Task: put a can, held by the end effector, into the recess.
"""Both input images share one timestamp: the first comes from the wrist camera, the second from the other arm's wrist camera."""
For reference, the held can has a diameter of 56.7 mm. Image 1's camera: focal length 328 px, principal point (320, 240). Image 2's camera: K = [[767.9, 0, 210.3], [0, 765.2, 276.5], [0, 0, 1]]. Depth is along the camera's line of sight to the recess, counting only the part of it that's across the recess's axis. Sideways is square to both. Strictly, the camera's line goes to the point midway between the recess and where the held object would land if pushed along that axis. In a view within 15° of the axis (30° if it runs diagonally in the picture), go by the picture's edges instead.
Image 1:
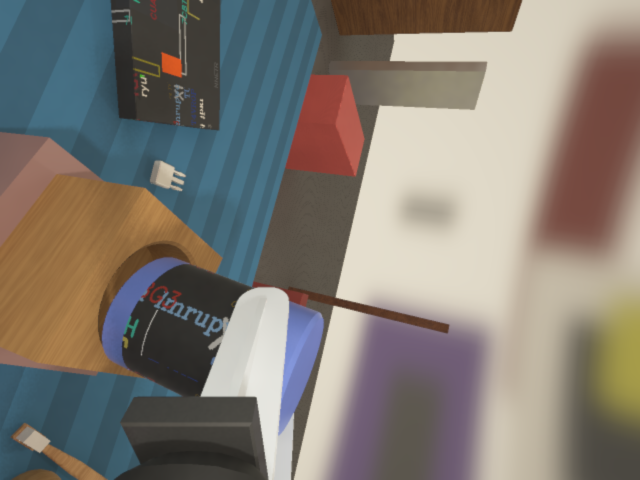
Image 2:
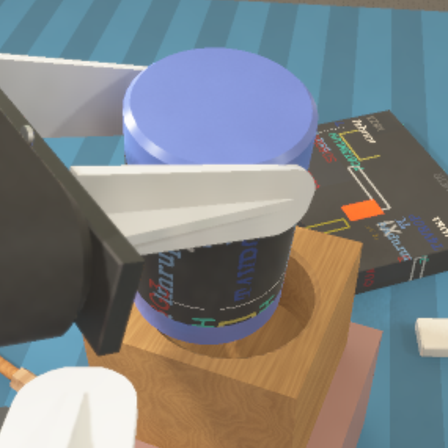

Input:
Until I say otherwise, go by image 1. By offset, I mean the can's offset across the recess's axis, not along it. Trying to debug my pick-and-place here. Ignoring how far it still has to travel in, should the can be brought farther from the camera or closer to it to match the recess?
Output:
Farther
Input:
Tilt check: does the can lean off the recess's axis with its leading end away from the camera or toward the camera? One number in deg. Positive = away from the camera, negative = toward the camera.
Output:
-7
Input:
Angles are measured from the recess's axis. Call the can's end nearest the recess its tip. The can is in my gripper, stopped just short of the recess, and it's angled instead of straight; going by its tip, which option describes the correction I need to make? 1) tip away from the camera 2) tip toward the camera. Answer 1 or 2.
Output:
1
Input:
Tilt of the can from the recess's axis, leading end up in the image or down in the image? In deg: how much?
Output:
5° up
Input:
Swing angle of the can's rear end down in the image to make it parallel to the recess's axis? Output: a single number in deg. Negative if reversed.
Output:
-5
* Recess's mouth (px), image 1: (157, 301)
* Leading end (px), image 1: (149, 308)
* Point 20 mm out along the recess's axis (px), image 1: (186, 309)
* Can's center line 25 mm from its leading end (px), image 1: (189, 325)
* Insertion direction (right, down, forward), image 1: [-0.94, -0.17, 0.31]
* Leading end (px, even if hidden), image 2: (205, 284)
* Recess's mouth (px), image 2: (231, 290)
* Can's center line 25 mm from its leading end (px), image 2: (209, 241)
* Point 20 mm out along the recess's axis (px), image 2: (231, 252)
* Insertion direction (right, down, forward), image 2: [0.02, 0.71, 0.70]
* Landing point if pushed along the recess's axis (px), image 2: (206, 293)
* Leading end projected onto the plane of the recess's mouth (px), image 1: (141, 306)
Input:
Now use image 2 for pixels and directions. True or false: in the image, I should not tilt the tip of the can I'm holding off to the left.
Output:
True
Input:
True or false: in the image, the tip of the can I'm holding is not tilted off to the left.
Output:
False
